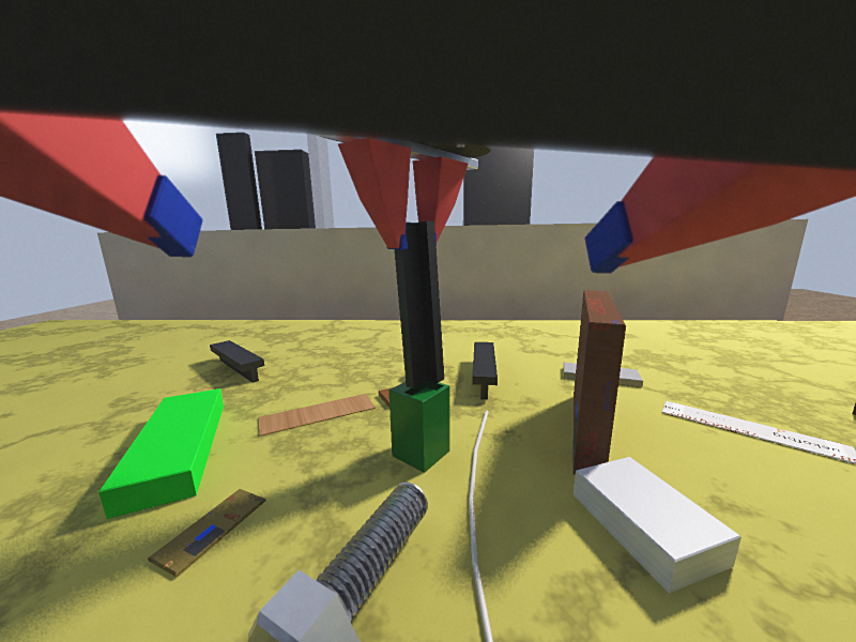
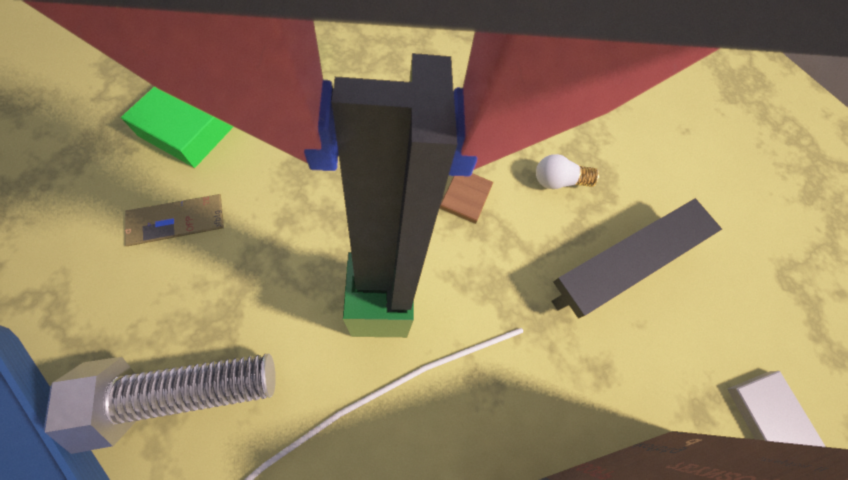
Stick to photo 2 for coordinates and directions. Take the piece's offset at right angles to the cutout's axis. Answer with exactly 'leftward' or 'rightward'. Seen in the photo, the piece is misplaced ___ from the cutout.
rightward
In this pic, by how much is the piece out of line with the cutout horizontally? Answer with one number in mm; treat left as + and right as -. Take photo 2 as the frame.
-2 mm
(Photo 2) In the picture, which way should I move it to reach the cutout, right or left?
left
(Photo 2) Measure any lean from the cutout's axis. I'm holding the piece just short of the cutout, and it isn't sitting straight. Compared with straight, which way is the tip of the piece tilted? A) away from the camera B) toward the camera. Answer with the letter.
B
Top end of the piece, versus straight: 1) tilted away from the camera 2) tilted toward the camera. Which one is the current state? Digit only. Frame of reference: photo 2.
1
